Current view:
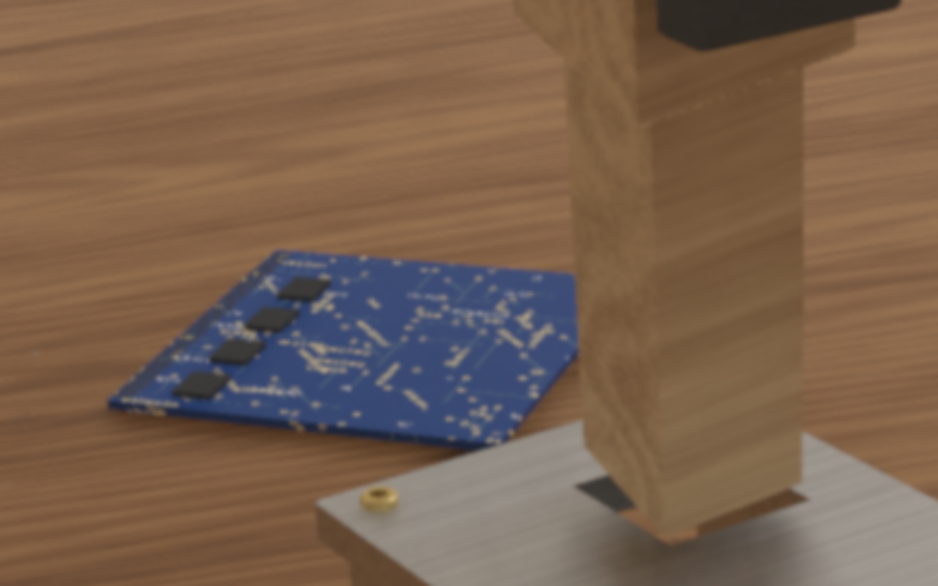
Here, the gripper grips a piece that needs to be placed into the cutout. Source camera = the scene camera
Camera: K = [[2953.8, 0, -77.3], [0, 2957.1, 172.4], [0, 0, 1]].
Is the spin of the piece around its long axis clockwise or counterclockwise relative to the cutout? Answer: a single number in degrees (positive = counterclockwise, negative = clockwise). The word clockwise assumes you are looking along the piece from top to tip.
-4.9
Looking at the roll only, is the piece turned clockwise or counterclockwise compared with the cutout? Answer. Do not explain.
Clockwise
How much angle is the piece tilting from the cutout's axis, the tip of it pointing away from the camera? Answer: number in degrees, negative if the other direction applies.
+16.8
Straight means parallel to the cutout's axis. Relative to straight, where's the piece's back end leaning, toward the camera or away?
It's leaning toward the camera.
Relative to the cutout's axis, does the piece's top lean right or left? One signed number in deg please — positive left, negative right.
-0.7
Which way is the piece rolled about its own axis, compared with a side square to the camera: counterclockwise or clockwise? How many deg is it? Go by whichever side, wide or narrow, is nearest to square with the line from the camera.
Counterclockwise, 30.8°
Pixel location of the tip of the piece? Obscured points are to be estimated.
(691, 469)
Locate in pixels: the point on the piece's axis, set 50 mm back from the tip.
(682, 108)
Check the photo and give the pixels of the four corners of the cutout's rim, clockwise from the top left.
(572, 485), (707, 443), (811, 499), (670, 545)
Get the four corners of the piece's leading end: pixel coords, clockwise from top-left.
(593, 453), (714, 406), (792, 486), (667, 535)
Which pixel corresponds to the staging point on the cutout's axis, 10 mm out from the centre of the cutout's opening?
(686, 412)
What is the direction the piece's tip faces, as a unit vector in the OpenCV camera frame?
[0.17, 0.80, 0.57]
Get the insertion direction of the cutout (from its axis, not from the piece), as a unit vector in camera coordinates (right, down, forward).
[0.12, 0.94, 0.32]
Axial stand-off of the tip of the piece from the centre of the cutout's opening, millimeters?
3.2 mm
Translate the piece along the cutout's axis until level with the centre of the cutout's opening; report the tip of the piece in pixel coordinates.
(692, 495)
